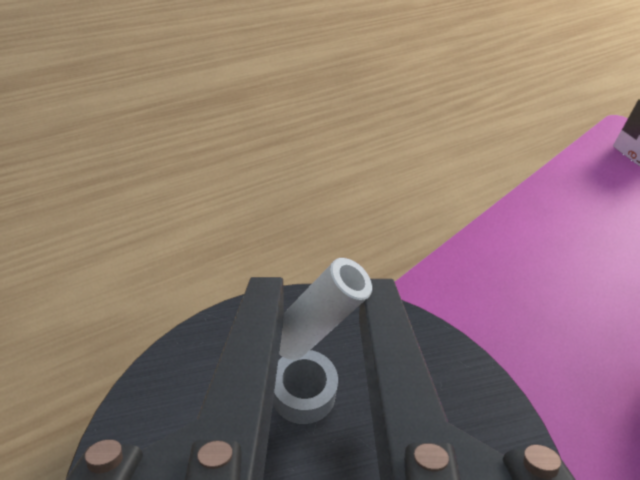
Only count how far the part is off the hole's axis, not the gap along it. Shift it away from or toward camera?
Toward
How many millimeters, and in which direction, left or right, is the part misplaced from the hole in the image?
5 mm, left
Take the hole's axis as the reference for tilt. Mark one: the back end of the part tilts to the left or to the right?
right
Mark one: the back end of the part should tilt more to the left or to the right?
left
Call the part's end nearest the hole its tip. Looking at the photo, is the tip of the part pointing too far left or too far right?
It's pointing too far left.
